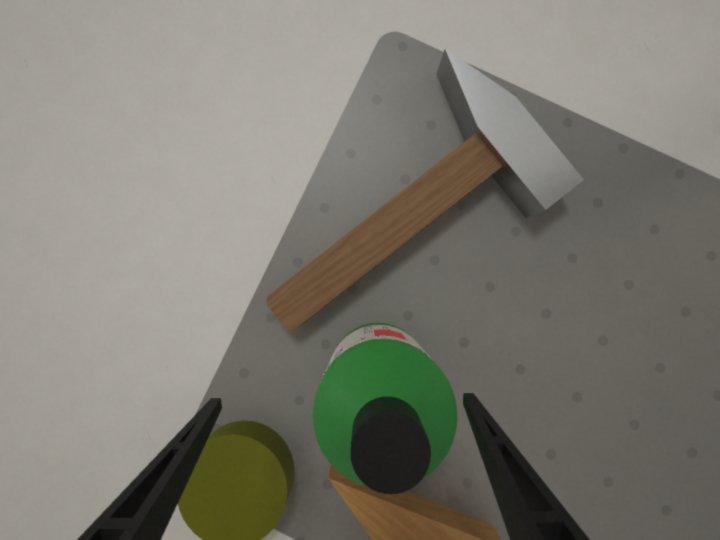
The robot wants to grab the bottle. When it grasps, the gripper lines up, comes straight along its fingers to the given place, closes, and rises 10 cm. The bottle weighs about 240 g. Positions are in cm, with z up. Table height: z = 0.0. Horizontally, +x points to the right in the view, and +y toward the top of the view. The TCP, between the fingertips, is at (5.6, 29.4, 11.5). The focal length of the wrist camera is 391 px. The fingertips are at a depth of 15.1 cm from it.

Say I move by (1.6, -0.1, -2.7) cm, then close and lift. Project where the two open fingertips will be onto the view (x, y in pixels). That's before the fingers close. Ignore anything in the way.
(277, 386) and (483, 382)

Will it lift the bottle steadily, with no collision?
Yes.

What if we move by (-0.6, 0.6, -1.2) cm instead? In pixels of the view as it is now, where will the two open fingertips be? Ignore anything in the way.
(218, 378) and (441, 374)

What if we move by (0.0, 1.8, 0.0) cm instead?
(222, 355) and (462, 350)

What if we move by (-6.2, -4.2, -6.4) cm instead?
(149, 444) and (319, 440)

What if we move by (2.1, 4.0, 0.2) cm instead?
(274, 299) and (517, 294)

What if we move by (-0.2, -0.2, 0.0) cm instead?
(216, 406) and (458, 402)

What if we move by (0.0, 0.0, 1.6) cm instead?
(205, 417) and (475, 411)

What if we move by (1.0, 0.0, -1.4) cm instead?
(257, 393) and (479, 388)
